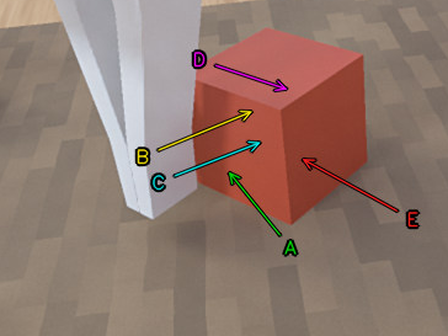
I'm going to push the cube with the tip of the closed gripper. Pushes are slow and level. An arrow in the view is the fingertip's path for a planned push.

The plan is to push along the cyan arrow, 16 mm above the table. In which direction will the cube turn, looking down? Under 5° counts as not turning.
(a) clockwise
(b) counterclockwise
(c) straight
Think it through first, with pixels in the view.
The push goes from (174, 175) to (259, 143).
In the view, it goes mostly right.
The center of mass is at (278, 120). Projected to the push's height, it's at (279, 134).
The push's line passes through the center of mass.
Pushing right, through the center of mass, slides it with almost no turn.
Answer: c
